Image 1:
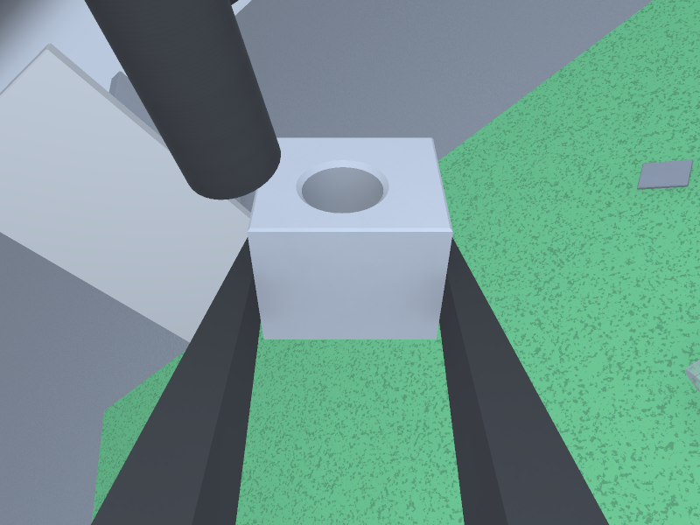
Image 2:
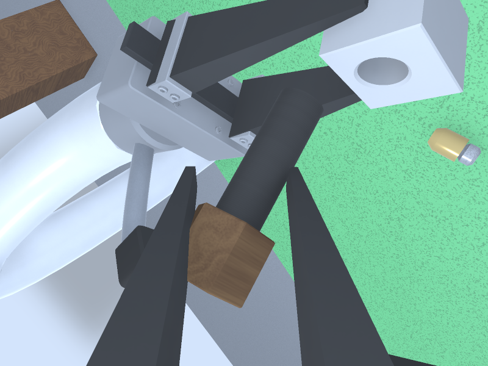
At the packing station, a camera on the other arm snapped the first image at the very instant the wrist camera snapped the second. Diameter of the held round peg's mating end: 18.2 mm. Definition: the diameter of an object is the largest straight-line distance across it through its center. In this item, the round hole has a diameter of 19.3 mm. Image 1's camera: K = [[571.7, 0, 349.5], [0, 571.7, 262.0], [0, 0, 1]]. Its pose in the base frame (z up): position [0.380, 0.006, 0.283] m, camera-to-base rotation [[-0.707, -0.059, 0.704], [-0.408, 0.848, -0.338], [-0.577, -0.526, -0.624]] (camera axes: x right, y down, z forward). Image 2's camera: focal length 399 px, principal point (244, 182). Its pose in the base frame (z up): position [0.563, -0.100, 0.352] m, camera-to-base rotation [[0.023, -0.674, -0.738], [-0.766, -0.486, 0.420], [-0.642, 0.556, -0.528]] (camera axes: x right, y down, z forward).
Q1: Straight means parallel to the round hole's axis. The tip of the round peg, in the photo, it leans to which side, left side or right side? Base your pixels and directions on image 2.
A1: right
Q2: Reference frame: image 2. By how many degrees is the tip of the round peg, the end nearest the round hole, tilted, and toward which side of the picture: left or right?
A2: 16° to the right
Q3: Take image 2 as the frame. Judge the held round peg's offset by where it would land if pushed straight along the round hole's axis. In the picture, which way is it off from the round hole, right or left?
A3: left
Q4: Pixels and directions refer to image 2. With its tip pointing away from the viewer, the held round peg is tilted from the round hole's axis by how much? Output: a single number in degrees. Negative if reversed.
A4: -1
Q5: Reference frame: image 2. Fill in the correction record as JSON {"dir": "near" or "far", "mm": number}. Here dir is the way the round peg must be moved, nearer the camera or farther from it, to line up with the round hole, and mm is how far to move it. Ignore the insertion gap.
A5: {"dir": "far", "mm": 4.5}
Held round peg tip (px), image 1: (233, 162)
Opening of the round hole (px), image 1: (342, 185)
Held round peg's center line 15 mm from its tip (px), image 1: (204, 97)
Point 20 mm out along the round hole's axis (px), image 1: (341, 106)
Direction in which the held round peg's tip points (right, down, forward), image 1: [0.15, 0.55, 0.82]
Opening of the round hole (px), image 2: (382, 74)
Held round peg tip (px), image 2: (301, 102)
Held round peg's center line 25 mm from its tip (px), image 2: (271, 156)
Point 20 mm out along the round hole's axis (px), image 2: (375, 119)
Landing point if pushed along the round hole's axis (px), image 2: (310, 59)
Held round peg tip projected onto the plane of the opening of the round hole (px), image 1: (245, 241)
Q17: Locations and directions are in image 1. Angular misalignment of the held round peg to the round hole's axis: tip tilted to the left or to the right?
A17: Right
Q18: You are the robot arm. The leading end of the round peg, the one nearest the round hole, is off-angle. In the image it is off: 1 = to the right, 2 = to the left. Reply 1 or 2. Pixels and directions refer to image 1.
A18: 1
